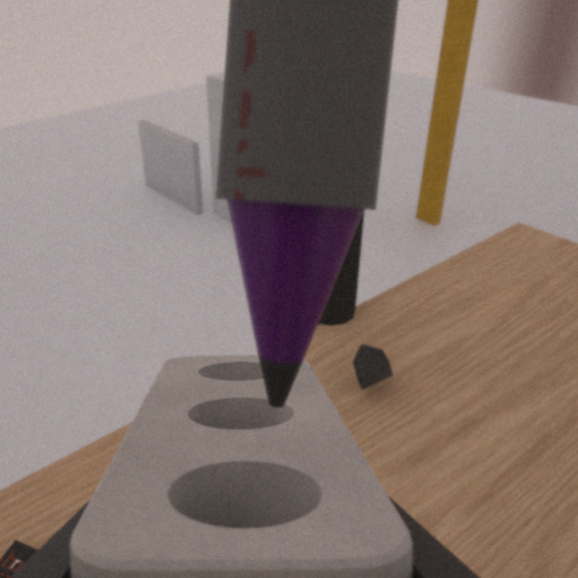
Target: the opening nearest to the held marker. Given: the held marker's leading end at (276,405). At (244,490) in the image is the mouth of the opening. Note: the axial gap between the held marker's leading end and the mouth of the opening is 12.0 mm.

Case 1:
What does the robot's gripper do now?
Swing the held marker's rear end 6 deg left and 3 deg to the far side, pivoting on its leading end. Move the held marker 4.2 mm left and 2.7 mm to the far side. Then guide it straight in.

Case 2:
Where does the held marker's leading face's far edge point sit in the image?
(276,402)

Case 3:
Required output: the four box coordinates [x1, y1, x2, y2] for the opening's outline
[167, 461, 321, 528]

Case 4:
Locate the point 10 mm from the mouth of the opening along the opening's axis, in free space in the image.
(242,414)

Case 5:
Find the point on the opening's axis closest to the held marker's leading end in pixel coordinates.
(242,399)
